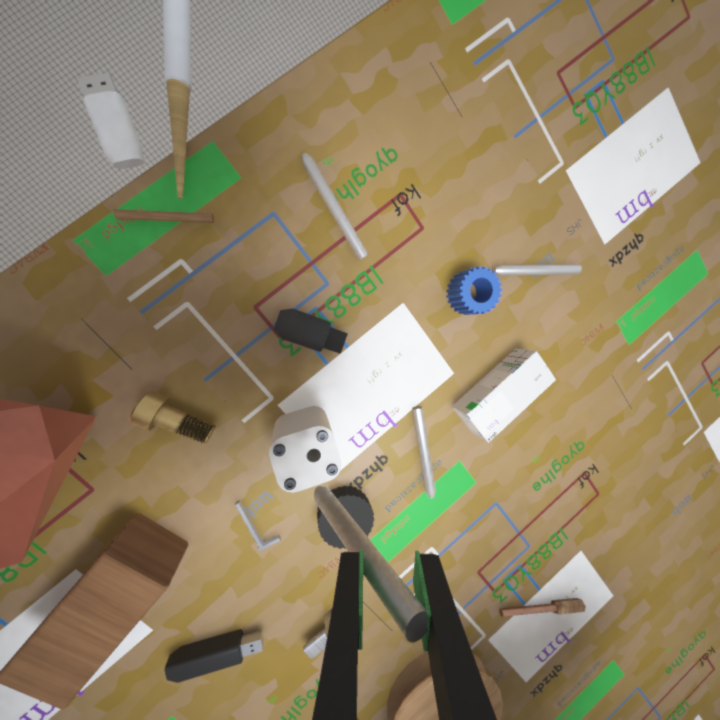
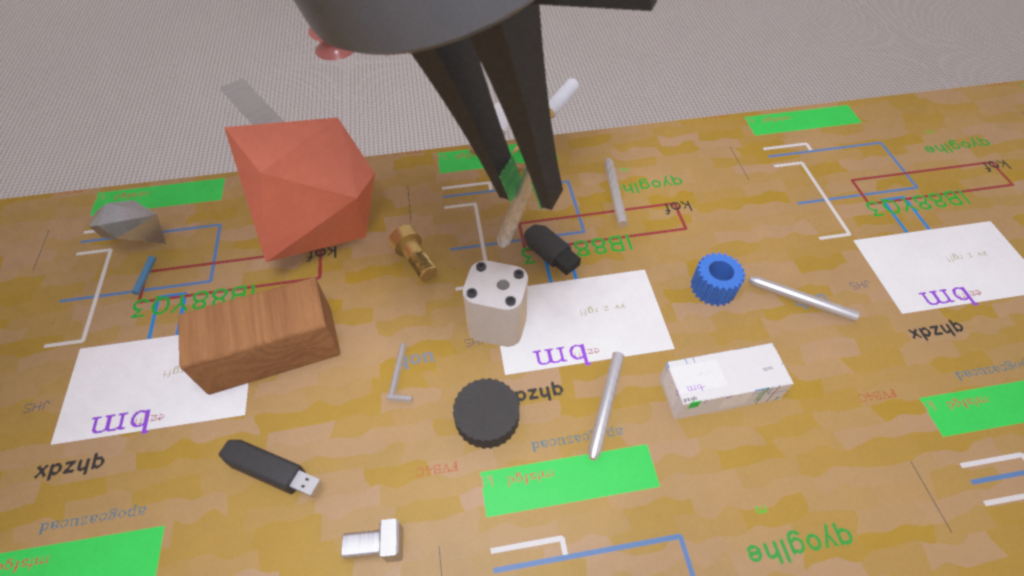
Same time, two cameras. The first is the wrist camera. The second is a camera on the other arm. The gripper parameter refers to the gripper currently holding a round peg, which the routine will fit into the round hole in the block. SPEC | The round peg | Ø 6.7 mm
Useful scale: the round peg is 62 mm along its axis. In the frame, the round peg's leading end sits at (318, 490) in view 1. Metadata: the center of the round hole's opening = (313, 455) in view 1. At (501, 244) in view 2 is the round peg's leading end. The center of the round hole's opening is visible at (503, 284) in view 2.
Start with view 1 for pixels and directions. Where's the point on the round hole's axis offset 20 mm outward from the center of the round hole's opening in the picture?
(316, 474)
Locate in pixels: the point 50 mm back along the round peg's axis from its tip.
(387, 584)
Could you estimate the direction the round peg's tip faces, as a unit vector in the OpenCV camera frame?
[-0.45, -0.10, 0.89]
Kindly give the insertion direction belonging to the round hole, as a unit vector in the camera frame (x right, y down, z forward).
[-0.20, -0.11, 0.97]
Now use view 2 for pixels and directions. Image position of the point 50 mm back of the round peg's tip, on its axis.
(527, 182)
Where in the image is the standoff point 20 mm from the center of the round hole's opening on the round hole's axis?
(502, 261)
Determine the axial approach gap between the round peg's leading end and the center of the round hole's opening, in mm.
33 mm
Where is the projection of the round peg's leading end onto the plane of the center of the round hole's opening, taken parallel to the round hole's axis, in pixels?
(503, 284)
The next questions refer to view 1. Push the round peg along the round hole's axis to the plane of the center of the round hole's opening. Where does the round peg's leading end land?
(313, 455)
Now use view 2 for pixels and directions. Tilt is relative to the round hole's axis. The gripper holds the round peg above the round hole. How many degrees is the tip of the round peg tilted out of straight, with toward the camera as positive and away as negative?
-8°
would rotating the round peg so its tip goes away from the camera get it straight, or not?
no
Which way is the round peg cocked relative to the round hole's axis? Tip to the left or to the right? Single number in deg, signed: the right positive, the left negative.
-13
